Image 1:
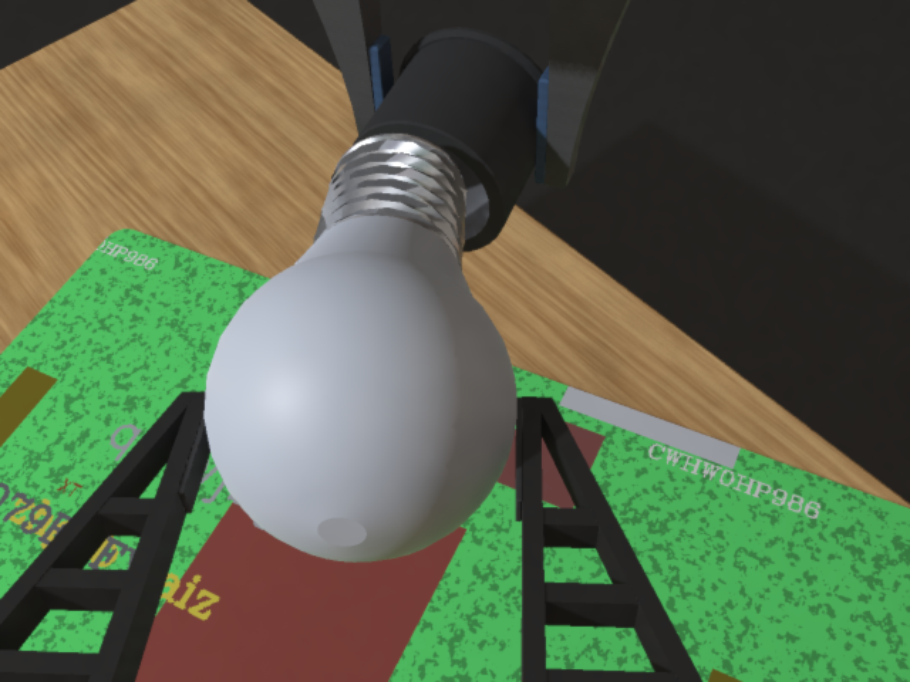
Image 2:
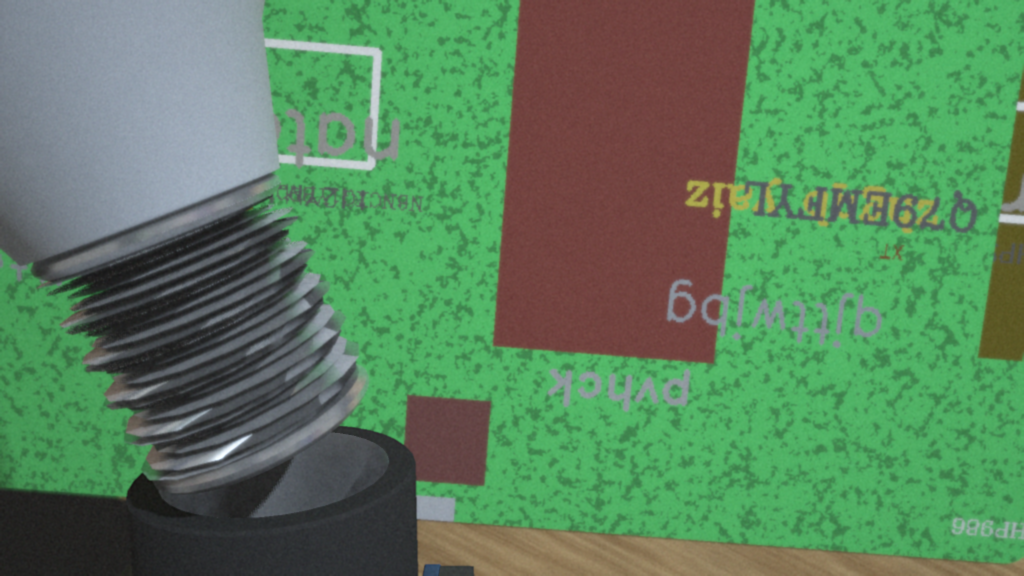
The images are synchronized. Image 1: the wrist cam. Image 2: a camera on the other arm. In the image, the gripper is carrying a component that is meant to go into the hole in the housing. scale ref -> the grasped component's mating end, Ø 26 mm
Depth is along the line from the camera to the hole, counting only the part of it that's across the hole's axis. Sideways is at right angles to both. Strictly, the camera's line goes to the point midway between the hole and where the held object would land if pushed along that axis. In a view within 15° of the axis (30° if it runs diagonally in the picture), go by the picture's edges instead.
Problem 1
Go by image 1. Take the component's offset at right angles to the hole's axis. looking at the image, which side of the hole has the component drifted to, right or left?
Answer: left
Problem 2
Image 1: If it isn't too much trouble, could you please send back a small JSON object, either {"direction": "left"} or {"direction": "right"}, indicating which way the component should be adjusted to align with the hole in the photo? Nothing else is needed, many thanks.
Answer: {"direction": "right"}
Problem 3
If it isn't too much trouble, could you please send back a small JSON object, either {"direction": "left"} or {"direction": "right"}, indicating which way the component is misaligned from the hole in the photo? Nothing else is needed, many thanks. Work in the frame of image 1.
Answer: {"direction": "left"}
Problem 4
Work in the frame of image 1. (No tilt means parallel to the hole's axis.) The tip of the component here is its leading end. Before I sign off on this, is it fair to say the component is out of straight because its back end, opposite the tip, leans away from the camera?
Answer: No
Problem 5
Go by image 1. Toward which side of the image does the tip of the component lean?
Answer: Left
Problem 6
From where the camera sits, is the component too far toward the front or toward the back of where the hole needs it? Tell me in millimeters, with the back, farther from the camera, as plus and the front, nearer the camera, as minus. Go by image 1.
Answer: -6 mm
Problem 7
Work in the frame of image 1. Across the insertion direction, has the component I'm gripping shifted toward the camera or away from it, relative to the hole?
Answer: It has shifted toward the camera.
